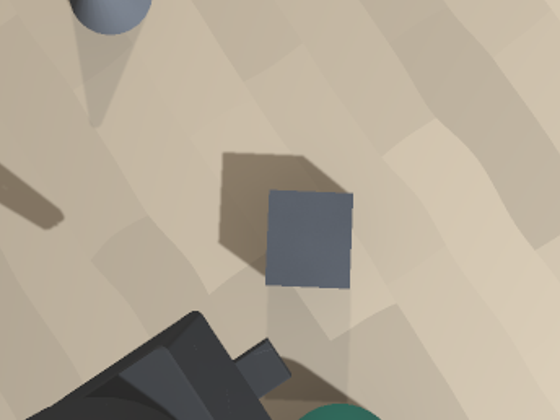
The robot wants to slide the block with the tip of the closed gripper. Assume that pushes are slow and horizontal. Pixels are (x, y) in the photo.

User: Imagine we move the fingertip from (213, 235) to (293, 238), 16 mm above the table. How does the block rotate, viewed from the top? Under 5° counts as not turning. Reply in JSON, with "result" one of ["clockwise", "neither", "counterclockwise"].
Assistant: {"result": "neither"}
